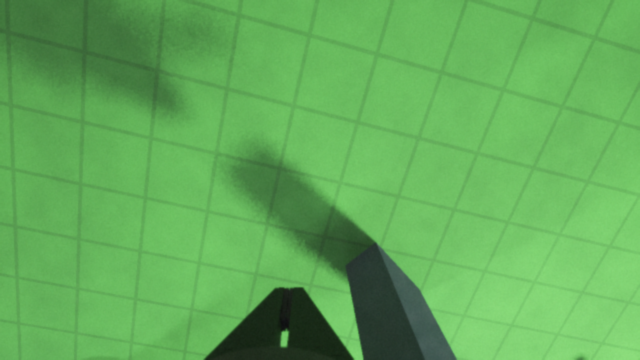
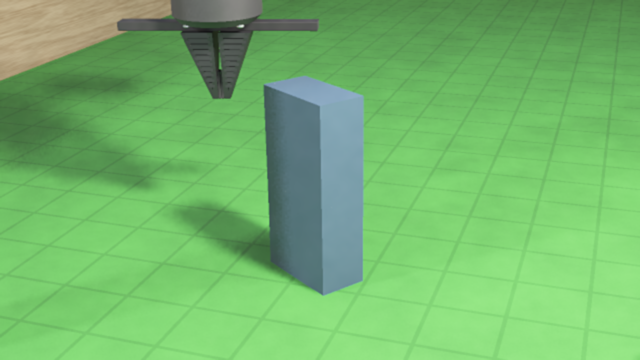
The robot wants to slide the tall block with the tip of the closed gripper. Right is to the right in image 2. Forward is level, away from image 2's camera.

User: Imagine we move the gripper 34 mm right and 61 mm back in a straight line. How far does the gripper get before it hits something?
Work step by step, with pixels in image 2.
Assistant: Path of the gripper's tip: (222, 97) to (267, 125)
Height above the table: 97 mm to 97 mm
After 47 mm, a finger hits the tall block at (271, 83).
Answer: About 47 mm
